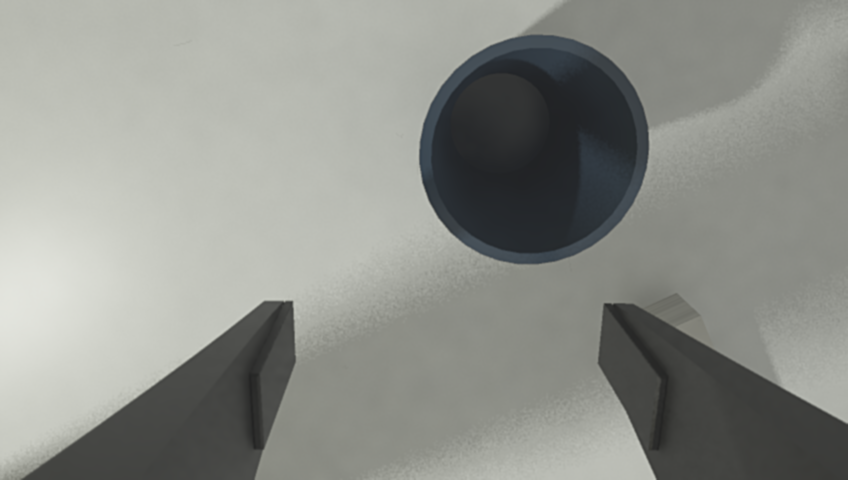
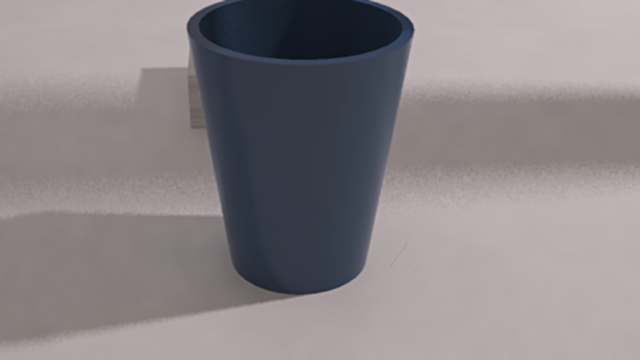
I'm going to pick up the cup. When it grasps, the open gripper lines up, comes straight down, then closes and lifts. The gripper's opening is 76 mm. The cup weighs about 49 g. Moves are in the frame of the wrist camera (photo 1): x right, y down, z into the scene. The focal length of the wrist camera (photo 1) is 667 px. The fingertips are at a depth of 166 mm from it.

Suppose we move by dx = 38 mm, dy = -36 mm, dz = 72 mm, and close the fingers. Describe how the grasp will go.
A finger hits the cup on the way in.

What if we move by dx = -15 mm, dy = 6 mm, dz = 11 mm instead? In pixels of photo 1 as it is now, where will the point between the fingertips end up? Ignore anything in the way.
[389, 349]

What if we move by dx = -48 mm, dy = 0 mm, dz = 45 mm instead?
[292, 312]

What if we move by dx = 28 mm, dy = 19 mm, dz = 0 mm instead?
[561, 407]

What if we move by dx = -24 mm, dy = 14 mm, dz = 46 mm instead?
[366, 356]
